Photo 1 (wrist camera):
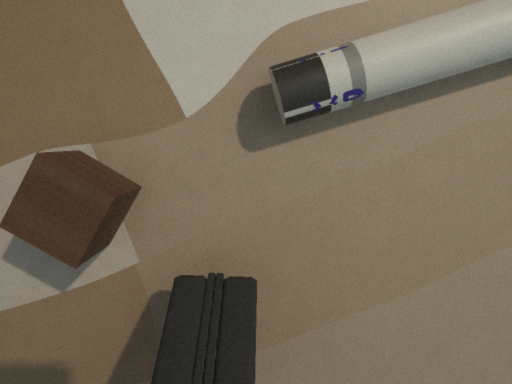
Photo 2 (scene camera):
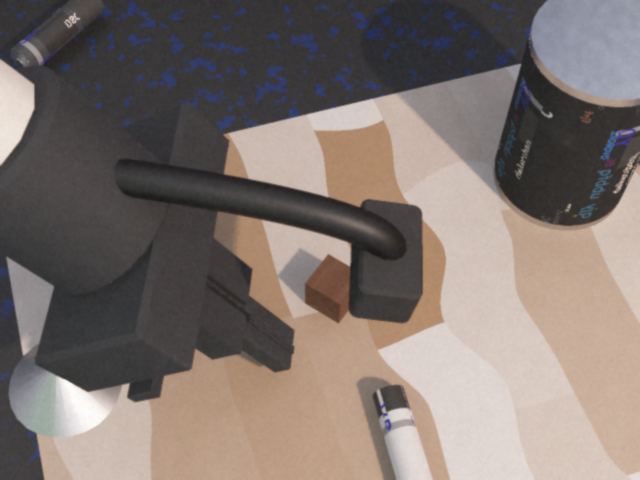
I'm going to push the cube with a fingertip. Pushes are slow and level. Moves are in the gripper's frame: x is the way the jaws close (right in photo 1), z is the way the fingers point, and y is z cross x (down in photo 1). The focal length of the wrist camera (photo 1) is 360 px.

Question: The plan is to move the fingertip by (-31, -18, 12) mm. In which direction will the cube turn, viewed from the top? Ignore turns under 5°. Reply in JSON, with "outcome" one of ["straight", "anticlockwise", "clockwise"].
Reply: {"outcome": "anticlockwise"}

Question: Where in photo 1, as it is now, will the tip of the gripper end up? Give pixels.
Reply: (104, 202)

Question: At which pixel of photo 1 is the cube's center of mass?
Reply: (77, 204)

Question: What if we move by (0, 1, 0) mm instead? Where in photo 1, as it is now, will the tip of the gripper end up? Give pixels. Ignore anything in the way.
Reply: (217, 285)

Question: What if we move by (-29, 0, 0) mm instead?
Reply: (113, 280)
